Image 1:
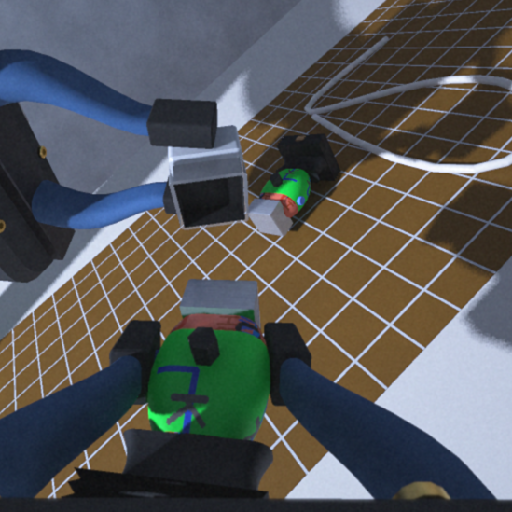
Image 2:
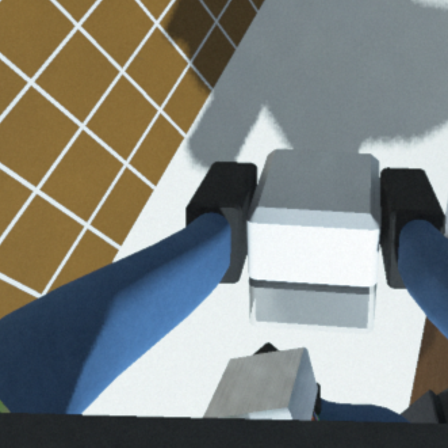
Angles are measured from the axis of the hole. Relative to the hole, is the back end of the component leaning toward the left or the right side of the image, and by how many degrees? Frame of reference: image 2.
Toward the right side, 14 degrees

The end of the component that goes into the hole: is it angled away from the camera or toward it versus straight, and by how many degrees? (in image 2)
Away from the camera, 17°

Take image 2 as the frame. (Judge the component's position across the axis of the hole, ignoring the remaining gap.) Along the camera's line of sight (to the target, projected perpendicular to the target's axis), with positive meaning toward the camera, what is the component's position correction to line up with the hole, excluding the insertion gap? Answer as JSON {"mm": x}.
{"mm": 2.3}

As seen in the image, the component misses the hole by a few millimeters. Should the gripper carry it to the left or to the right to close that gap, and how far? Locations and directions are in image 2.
To the right, 12.5 mm

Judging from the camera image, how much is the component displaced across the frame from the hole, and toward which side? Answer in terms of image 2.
12.5 mm toward the left
